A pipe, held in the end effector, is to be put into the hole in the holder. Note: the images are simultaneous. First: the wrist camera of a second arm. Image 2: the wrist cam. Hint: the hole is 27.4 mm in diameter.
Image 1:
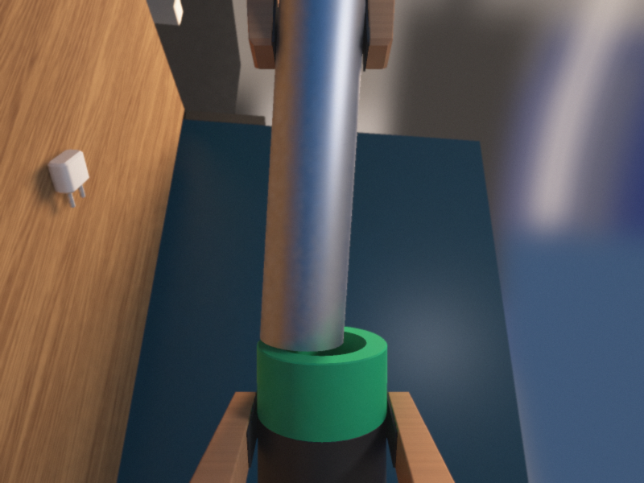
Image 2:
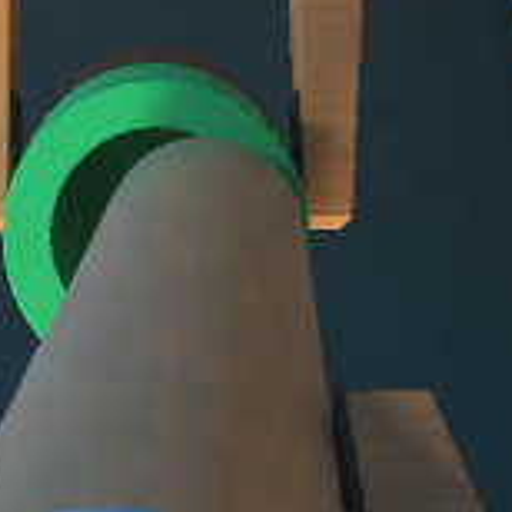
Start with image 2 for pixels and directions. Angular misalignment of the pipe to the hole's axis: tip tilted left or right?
right
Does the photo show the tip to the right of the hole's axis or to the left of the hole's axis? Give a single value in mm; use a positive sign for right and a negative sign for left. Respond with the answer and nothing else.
+6.2
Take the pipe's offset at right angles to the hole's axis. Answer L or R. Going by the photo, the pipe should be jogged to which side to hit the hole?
L
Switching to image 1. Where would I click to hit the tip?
[301, 338]
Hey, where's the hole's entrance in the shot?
[321, 341]
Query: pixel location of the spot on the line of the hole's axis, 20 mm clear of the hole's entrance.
[321, 276]
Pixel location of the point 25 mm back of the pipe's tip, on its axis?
[306, 257]
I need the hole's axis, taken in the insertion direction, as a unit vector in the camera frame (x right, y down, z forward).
[0.00, 1.00, 0.04]
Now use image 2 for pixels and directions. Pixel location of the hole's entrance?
[156, 234]
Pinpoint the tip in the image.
[204, 238]
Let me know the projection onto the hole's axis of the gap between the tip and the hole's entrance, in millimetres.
1.0
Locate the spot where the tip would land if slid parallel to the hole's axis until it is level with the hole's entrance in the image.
[204, 236]
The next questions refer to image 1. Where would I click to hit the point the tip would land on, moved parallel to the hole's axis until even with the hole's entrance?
[301, 341]
